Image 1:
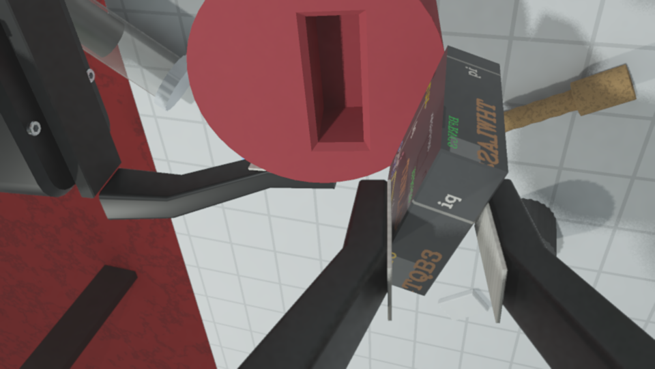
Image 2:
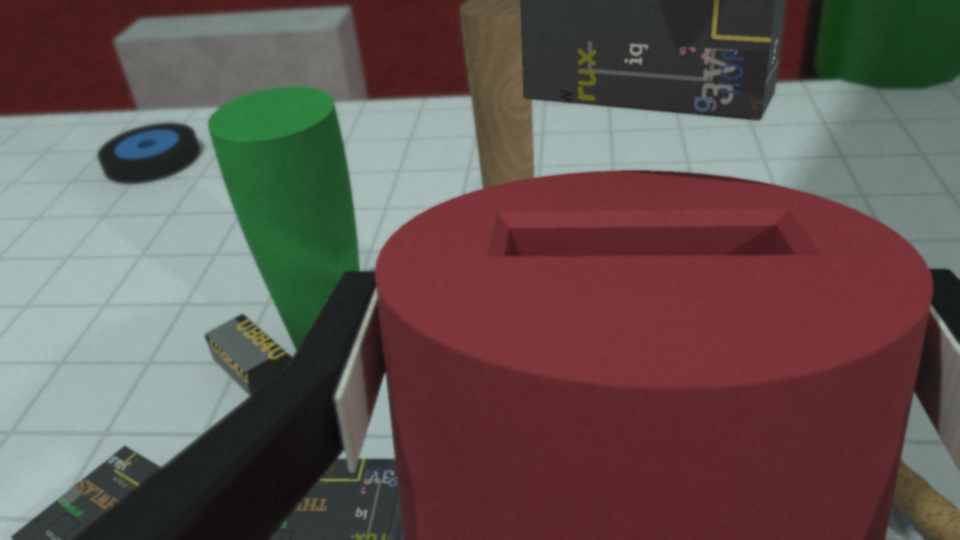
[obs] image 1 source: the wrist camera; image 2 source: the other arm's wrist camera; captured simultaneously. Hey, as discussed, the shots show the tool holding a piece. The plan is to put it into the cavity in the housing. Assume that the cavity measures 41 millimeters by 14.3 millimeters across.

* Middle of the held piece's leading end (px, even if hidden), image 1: (440, 118)
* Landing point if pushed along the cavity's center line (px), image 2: (643, 173)
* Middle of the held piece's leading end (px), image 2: (646, 97)
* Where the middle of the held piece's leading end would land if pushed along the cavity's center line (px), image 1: (436, 92)
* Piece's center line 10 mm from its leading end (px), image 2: (648, 39)

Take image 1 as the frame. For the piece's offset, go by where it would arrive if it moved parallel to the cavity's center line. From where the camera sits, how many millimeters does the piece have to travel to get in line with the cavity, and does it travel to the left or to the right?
28.3 mm, to the left

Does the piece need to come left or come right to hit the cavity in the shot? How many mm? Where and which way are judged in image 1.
Left, 28.3 mm
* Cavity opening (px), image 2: (645, 231)

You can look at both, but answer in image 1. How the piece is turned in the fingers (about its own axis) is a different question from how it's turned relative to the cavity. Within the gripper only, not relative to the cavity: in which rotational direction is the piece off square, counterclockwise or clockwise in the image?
Clockwise

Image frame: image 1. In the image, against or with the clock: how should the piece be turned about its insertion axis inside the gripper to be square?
against the clock

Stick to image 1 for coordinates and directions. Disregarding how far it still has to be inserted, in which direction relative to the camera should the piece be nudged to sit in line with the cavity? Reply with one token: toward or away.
toward

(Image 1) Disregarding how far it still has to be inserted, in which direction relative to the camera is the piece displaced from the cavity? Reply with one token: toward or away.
away
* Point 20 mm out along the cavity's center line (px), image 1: (330, 127)

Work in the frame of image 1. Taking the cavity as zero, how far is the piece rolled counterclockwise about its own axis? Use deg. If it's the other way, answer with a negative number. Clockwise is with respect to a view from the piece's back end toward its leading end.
-20.3

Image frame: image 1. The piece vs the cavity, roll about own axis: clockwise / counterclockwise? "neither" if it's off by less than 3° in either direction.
Clockwise
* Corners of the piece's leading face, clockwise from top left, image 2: (526, 99), (552, 78), (771, 96), (758, 120)
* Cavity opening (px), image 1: (336, 87)
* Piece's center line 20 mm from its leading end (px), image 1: (436, 165)
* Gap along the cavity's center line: 13.5 mm
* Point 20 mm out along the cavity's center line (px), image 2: (649, 95)

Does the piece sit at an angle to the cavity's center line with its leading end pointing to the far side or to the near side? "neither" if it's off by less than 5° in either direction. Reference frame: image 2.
Far side

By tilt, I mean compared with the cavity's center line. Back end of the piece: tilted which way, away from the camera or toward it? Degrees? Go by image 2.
Toward the camera, 6.1°
